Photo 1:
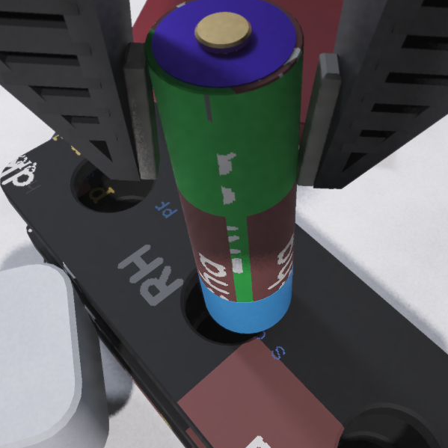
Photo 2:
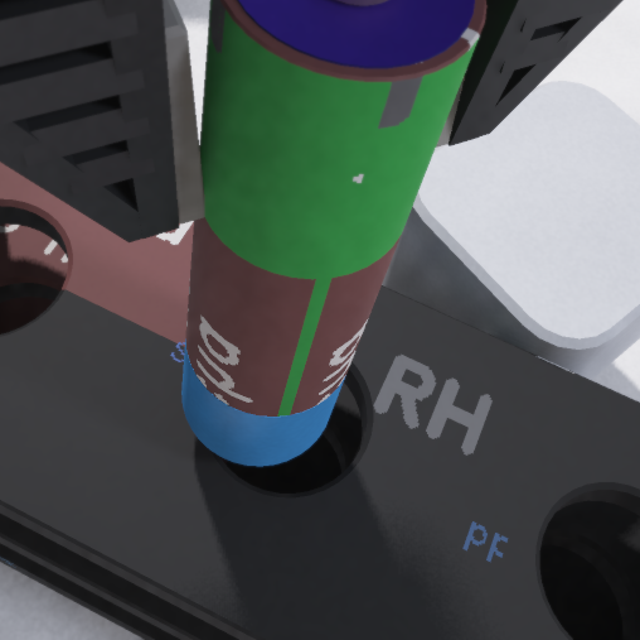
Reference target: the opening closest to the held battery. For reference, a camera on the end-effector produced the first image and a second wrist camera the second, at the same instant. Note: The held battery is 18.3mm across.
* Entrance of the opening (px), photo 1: (229, 297)
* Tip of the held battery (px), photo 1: (247, 292)
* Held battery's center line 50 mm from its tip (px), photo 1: (232, 127)
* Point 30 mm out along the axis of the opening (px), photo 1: (228, 220)
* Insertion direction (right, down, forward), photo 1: [-0.02, 0.61, 0.79]
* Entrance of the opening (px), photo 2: (288, 410)
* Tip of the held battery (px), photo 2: (258, 393)
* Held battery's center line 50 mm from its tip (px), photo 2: (319, 124)
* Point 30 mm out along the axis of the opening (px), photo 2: (310, 297)
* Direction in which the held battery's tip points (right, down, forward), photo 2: [-0.17, 0.60, 0.78]
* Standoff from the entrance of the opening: 5.6 mm
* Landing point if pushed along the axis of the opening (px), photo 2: (256, 410)
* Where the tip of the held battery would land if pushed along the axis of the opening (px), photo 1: (247, 303)
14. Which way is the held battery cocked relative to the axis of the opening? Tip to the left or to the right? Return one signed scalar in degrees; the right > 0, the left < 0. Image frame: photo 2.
-3
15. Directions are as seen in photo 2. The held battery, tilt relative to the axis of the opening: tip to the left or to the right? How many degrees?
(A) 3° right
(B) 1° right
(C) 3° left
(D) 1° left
C
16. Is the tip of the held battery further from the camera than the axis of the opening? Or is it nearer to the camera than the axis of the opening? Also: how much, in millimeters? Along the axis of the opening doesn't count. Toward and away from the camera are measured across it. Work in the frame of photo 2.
Nearer, 0.6 mm
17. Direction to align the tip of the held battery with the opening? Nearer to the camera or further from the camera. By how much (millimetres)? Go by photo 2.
Further, 0.6 mm
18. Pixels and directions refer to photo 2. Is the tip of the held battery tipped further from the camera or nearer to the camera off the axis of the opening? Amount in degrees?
Nearer, 2°
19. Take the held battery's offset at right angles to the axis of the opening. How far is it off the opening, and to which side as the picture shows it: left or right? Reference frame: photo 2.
4.1 mm to the left
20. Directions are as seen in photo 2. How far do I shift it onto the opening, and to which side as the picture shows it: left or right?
4.1 mm to the right
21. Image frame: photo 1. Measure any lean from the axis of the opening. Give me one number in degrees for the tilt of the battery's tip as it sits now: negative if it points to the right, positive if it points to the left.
-3°
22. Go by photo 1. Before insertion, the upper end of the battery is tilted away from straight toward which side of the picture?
Left
